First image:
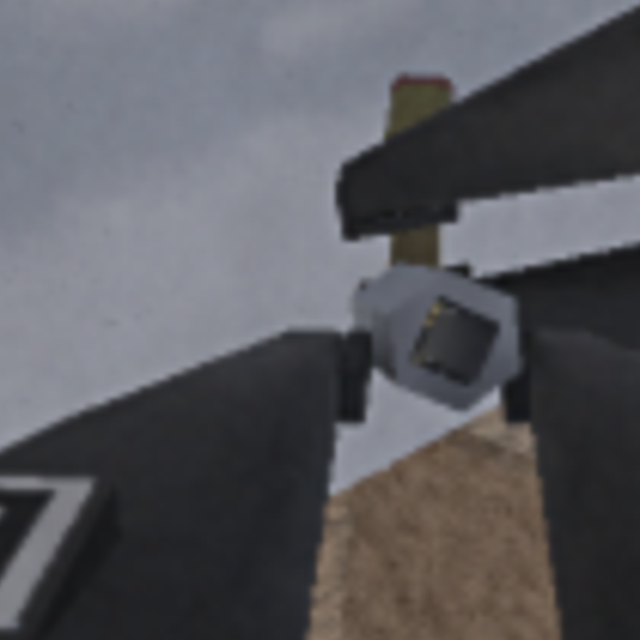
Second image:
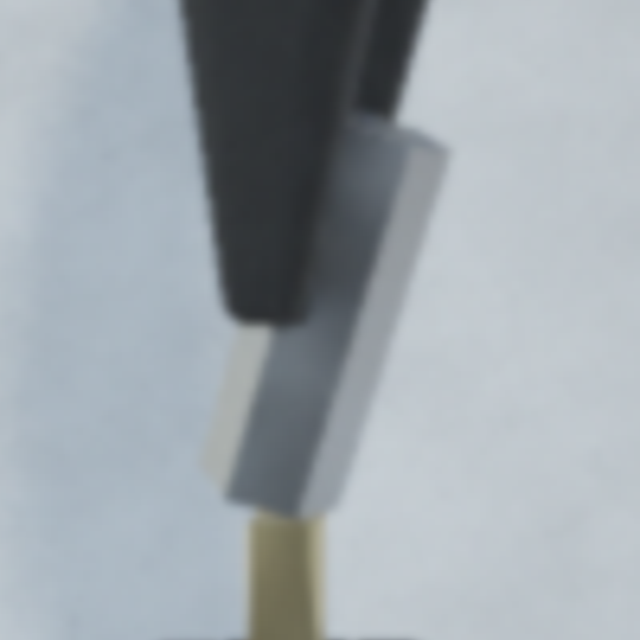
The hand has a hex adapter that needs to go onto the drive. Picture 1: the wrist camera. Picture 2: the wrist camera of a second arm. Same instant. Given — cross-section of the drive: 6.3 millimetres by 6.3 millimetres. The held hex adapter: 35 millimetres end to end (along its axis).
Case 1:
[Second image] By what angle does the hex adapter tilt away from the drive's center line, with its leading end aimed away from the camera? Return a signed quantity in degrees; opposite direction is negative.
13
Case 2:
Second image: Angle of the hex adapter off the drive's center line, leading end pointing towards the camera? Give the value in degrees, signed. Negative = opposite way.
-13
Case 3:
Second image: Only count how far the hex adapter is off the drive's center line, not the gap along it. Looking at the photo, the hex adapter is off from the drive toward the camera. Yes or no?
No
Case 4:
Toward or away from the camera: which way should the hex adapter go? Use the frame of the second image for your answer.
Toward the camera
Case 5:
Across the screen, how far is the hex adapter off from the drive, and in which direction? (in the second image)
2 mm to the left
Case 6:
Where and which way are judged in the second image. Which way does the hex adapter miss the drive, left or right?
left
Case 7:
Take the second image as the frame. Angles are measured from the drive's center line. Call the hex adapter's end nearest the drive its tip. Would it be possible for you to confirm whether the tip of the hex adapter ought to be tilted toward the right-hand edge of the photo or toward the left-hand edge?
It ought to be tilted toward the right-hand edge.
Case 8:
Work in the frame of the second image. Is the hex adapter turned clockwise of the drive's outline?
Yes.
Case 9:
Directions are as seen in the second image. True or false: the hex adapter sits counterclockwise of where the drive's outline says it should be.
False.
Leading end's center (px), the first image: [403, 320]
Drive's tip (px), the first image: [413, 298]
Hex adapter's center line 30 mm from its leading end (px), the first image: [446, 338]
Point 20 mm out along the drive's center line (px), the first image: [410, 366]
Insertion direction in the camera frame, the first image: [0.03, -0.31, 0.95]
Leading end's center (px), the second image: [268, 488]
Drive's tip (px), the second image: [286, 514]
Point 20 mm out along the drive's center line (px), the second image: [283, 294]
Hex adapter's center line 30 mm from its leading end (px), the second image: [360, 178]
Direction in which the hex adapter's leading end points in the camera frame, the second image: [-0.26, 0.86, 0.44]
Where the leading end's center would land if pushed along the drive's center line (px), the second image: [268, 511]
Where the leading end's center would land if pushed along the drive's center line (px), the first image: [403, 313]
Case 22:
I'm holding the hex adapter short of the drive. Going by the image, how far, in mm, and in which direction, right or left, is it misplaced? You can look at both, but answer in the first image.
1 mm, left
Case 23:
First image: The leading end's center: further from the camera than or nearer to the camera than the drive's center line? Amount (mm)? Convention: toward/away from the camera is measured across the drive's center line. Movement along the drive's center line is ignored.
Further, 2 mm
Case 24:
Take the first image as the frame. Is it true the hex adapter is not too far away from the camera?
No
